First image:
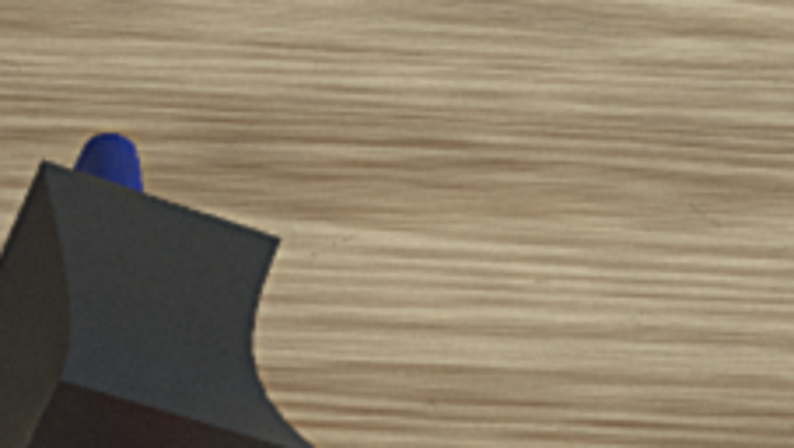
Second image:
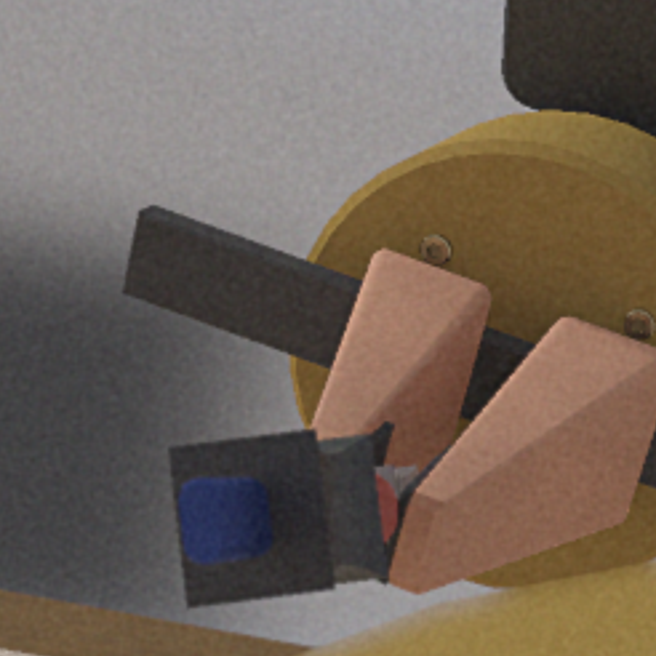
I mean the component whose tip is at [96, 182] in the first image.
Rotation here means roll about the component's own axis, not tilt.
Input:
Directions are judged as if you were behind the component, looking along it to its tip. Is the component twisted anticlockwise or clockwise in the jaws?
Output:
clockwise
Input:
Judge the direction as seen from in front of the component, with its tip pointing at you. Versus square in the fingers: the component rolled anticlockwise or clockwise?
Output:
anticlockwise
